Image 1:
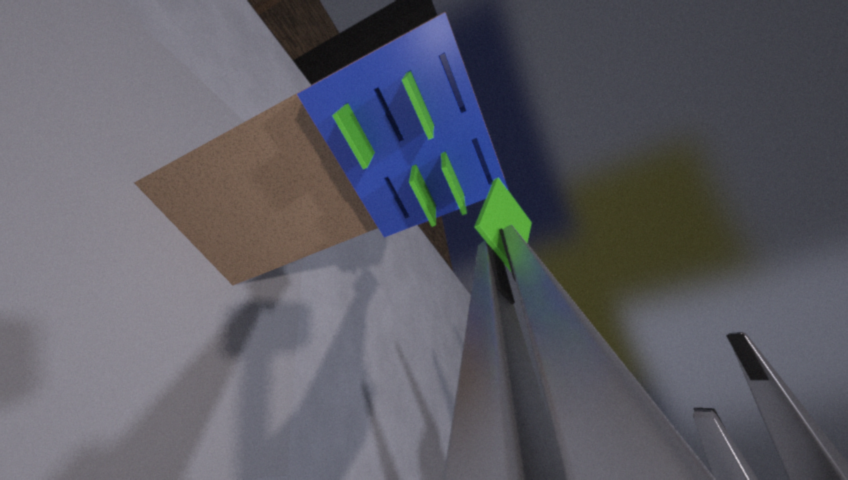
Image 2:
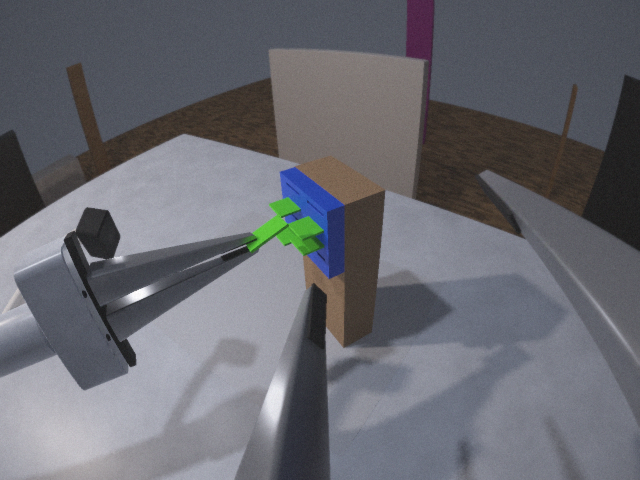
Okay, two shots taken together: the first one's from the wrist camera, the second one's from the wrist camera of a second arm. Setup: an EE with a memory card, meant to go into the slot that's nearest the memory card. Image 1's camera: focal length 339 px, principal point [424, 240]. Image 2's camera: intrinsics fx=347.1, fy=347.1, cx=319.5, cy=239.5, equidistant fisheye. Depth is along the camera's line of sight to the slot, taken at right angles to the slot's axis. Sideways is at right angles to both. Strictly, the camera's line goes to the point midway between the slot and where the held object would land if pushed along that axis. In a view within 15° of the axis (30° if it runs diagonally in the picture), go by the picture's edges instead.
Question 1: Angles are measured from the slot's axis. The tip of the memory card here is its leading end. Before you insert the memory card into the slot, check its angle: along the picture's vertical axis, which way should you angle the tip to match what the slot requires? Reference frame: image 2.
Down
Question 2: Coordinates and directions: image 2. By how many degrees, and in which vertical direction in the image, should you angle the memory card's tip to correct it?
15° down
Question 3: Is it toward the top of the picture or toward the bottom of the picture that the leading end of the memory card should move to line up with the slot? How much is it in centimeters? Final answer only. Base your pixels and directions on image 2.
0.0 cm
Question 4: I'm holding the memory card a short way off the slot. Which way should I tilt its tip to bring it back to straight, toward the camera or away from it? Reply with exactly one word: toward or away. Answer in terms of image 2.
away
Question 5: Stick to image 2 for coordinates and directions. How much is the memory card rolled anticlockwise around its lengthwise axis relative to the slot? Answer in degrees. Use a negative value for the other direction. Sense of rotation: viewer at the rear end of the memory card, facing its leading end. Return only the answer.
+16
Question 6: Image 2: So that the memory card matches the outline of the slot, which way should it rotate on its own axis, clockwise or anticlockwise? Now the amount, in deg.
Clockwise, 16 degrees
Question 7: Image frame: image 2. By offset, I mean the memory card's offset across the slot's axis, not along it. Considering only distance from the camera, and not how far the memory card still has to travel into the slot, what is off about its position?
It is too close to the camera
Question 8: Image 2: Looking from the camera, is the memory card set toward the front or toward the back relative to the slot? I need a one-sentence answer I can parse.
It is set toward the front.
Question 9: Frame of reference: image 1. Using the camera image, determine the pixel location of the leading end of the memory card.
[513, 201]
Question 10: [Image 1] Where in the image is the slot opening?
[483, 162]
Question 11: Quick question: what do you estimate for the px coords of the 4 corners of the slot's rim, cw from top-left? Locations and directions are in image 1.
[471, 140], [476, 138], [493, 184], [489, 186]
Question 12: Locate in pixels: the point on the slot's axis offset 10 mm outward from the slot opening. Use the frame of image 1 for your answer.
[485, 170]
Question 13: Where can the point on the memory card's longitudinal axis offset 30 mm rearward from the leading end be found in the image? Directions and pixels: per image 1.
[499, 248]
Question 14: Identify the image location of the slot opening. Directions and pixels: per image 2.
[314, 208]
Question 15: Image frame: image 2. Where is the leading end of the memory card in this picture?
[283, 220]
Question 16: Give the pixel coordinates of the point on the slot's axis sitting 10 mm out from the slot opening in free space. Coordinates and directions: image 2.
[303, 212]
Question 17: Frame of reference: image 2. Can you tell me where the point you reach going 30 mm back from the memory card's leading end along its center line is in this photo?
[249, 244]
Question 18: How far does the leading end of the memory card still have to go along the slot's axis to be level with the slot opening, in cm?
3.1 cm
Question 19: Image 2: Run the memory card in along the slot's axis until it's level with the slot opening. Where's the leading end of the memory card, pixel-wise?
[320, 206]
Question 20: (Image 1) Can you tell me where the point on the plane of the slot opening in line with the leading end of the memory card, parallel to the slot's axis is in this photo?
[501, 172]
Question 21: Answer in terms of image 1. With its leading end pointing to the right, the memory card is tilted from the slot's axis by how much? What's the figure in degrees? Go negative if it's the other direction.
+20
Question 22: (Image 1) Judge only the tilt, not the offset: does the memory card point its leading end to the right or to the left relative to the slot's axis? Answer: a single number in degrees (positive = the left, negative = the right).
-20
